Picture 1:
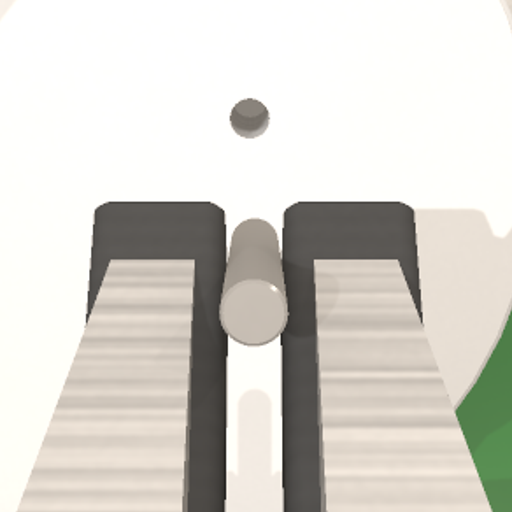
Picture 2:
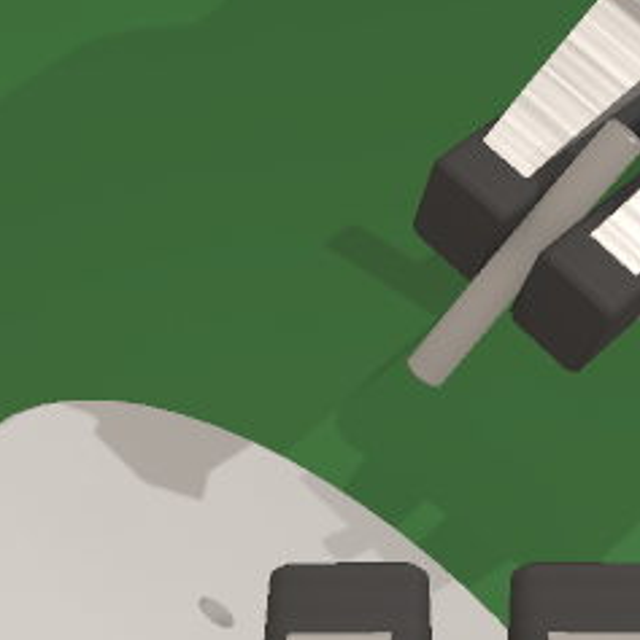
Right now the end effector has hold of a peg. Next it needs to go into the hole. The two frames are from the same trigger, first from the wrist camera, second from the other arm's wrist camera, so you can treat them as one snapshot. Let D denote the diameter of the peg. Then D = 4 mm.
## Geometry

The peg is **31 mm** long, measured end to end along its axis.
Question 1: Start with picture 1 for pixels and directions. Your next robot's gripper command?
Tilt the peg's rear end 7° down in the image, pivoting on its leading end. Move the peg 6 mm up in the image. Then slide it straight in.
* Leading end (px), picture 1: x=254, y=241
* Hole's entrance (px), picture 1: x=249, y=118
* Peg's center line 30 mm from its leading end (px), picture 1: x=253, y=310
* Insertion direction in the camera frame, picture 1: [0.00, -0.36, 0.93]
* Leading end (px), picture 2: x=423, y=373
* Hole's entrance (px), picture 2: x=216, y=612
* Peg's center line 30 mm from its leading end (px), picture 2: x=620, y=141
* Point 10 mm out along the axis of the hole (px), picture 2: x=272, y=543
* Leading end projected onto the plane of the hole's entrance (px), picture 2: x=236, y=597
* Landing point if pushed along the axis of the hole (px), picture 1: x=254, y=168
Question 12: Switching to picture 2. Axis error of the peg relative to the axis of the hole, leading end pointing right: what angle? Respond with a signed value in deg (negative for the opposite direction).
1
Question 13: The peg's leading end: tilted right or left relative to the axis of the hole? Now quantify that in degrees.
Right, 1°
